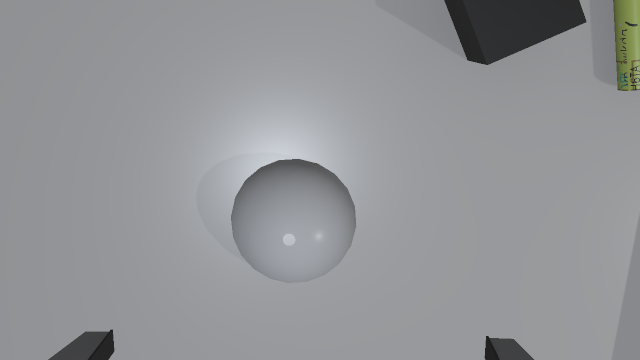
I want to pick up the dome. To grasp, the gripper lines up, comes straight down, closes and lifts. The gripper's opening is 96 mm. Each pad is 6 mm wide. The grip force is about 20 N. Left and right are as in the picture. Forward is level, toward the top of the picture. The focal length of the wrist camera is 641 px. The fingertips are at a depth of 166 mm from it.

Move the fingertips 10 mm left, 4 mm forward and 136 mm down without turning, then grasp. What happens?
It slips out of the fingers as they lift.

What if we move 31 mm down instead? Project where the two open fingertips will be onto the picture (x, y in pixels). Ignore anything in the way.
(149, 292) and (462, 297)

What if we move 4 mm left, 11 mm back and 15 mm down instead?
(121, 350) and (457, 356)

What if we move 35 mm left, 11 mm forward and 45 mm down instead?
(53, 243) and (347, 247)

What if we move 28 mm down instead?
(145, 297) and (464, 302)

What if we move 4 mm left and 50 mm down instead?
(152, 270) and (438, 274)

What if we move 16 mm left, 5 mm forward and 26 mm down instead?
(88, 283) and (410, 287)
